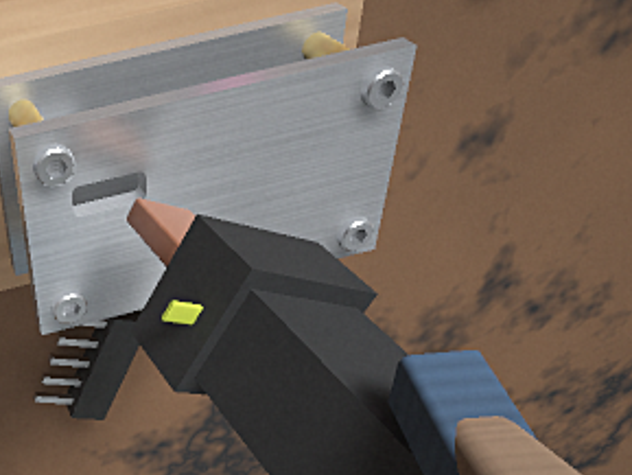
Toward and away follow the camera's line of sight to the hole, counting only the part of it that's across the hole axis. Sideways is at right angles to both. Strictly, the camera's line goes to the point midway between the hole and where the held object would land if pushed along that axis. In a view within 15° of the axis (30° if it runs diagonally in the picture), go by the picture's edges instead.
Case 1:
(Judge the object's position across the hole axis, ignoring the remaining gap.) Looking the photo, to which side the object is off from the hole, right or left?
Right

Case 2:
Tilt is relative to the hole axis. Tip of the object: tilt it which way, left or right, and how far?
4° to the right

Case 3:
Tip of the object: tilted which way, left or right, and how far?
4° to the left

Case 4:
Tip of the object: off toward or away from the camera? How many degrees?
Toward, 5°

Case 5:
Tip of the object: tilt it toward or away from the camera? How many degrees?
Away, 5°

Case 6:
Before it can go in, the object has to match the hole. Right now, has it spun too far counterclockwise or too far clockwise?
clockwise

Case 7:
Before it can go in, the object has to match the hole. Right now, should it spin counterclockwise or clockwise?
counterclockwise
